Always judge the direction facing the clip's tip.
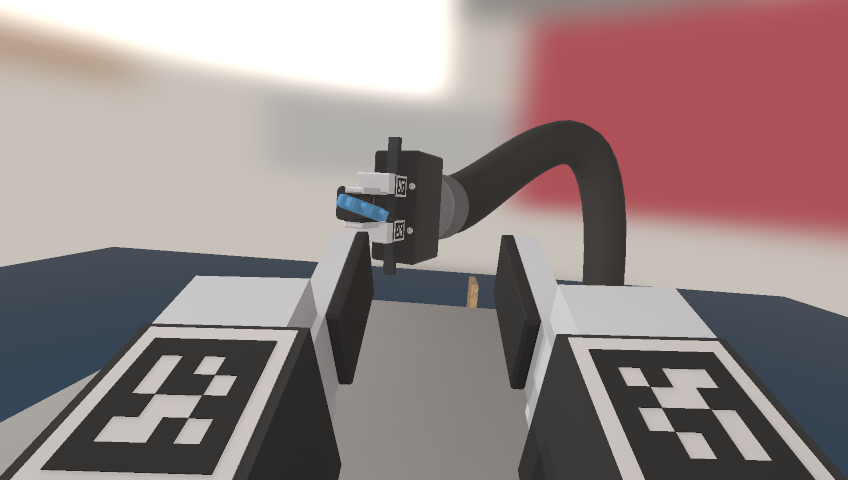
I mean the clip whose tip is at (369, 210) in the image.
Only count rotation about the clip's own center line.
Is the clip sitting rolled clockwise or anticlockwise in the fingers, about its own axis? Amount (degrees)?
Clockwise, 18°
